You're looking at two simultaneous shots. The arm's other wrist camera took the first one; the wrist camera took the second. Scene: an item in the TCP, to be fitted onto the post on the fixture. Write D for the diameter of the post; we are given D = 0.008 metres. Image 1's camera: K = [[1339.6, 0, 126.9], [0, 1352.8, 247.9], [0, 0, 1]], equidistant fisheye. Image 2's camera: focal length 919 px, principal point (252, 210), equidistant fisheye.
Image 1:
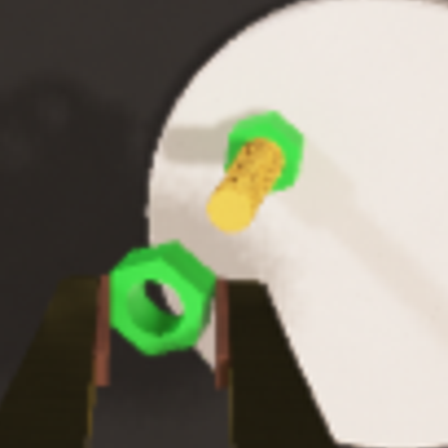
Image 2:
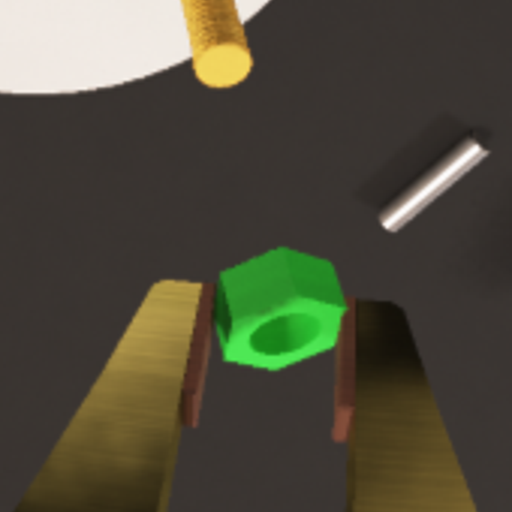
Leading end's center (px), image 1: (170, 287)
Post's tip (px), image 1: (229, 211)
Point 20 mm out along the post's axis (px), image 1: (197, 263)
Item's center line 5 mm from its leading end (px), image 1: (158, 302)
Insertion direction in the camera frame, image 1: [0.30, -0.40, 0.86]
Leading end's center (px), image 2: (271, 285)
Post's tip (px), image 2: (223, 66)
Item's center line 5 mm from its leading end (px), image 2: (281, 321)
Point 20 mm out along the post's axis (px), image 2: (249, 173)
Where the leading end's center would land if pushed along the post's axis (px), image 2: (223, 83)
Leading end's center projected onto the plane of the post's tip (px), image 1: (230, 194)
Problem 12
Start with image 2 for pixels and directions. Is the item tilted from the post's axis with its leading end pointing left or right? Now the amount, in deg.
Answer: Left, 2°
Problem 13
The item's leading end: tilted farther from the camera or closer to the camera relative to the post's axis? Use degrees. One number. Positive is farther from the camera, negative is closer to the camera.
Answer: -1
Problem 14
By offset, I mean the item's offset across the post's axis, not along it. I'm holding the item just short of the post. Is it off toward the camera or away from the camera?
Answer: It's off away from the camera.
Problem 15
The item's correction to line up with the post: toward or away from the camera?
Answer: Toward
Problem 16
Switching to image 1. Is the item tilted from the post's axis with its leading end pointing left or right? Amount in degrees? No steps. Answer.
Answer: Right, 2°
